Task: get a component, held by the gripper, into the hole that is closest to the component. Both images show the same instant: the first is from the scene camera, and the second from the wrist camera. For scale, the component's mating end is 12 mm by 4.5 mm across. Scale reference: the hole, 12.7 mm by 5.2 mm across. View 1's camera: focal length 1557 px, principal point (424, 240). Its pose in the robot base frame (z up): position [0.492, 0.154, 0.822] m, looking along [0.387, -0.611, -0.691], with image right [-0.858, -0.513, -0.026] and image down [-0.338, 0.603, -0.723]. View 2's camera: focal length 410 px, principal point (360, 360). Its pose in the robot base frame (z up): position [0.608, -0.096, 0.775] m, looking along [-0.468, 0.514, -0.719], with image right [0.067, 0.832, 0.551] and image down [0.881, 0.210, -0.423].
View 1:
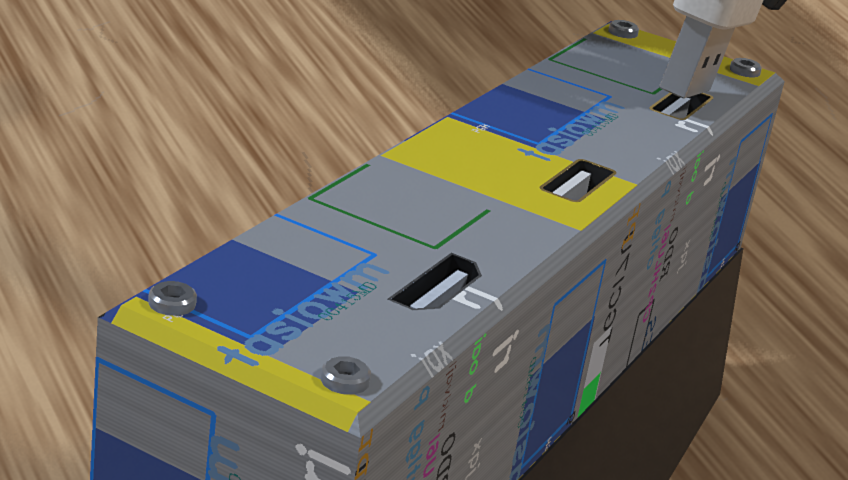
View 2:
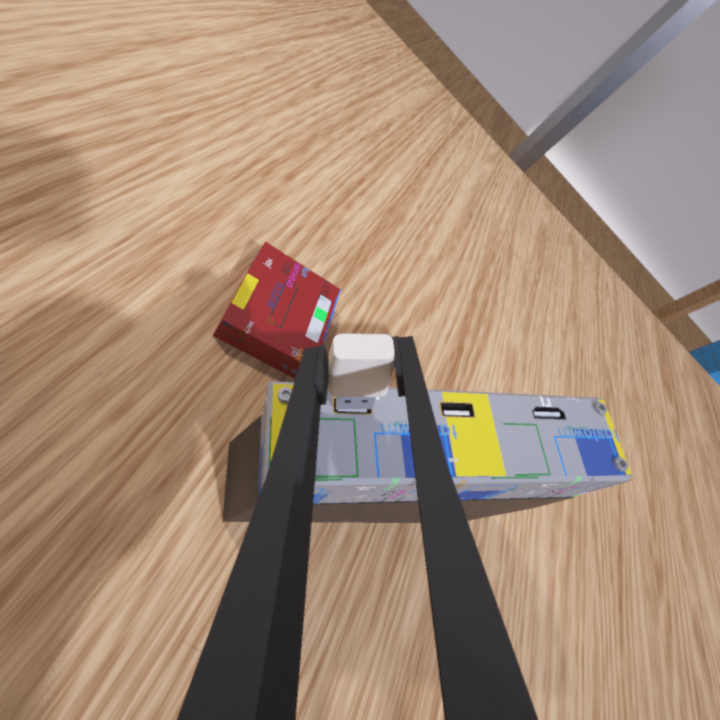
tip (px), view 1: (684, 89)
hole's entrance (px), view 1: (681, 102)
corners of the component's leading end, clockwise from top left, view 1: (657, 87), (684, 80), (710, 91), (684, 99)
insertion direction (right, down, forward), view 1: [-0.14, 0.88, 0.46]
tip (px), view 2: (354, 403)
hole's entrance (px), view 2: (352, 405)
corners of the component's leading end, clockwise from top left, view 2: (335, 397), (372, 397), (373, 409), (336, 409)
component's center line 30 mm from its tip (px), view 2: (363, 350)
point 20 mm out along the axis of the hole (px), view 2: (369, 379)
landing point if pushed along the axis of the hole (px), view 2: (352, 406)
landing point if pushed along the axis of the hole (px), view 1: (681, 102)

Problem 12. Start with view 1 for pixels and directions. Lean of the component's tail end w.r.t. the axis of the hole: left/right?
right

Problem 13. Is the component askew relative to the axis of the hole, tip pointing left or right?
left

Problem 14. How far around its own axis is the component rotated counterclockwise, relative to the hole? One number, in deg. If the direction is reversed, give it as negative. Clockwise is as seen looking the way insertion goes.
-1

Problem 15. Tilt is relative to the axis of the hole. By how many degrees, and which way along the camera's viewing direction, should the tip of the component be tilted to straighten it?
8° away from the camera

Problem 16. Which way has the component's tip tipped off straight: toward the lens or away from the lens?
Toward the lens, by 8°.
